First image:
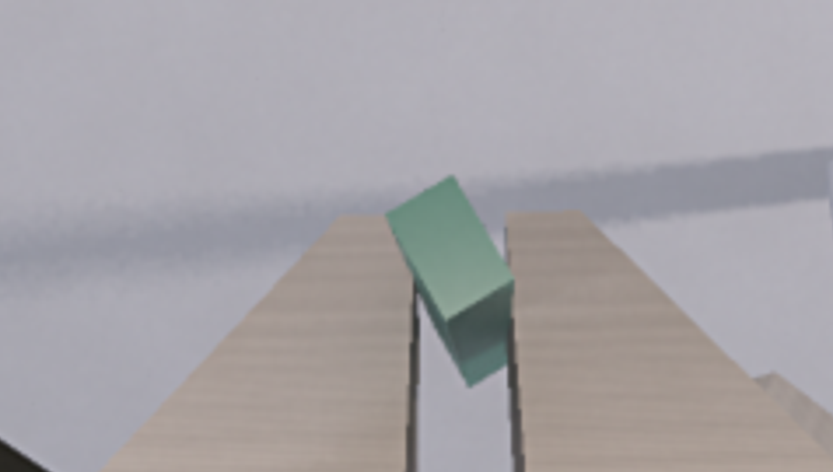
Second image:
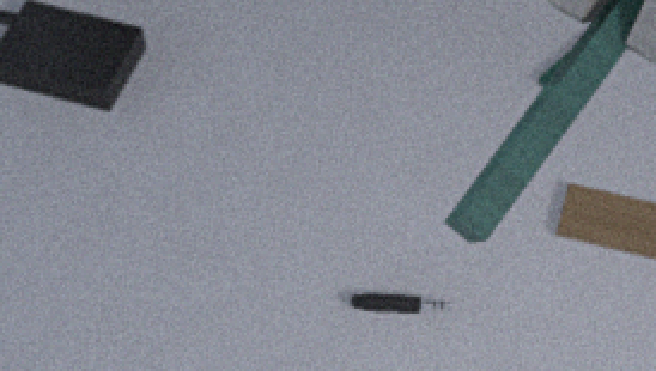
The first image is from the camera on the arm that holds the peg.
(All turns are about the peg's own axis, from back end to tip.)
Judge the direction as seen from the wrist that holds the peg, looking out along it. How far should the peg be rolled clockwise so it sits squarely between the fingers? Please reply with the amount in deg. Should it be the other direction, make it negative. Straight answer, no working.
29.4
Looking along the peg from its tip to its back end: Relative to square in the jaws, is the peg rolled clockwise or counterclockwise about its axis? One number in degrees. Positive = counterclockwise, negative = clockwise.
-29.4
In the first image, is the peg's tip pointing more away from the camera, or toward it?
away
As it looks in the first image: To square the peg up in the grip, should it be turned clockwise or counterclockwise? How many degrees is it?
clockwise, 29.4°
